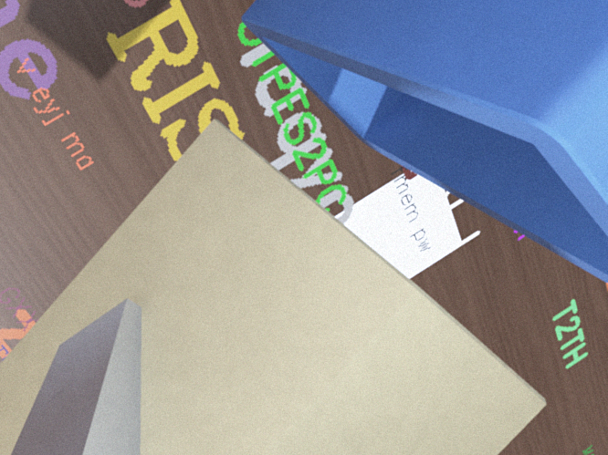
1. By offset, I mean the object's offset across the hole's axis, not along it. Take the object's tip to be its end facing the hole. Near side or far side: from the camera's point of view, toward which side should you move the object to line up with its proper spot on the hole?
Far side

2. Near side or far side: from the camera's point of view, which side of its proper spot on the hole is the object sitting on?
Near side

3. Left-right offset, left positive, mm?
-1 mm
